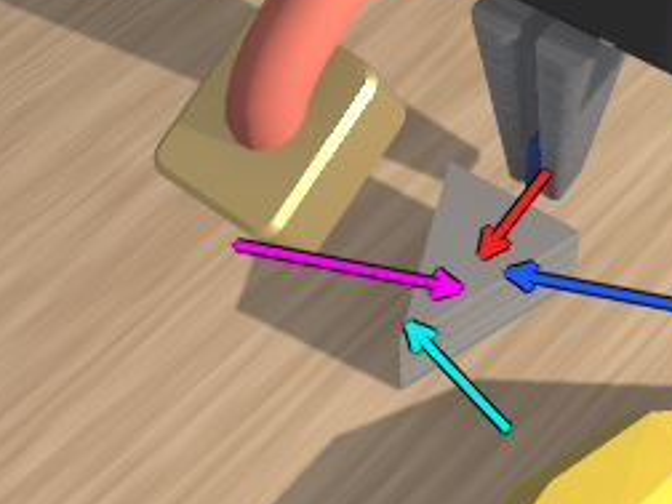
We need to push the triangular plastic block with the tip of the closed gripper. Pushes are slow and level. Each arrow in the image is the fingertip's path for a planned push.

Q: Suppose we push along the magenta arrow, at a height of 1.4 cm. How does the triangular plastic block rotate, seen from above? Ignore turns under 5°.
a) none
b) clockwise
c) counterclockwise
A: c
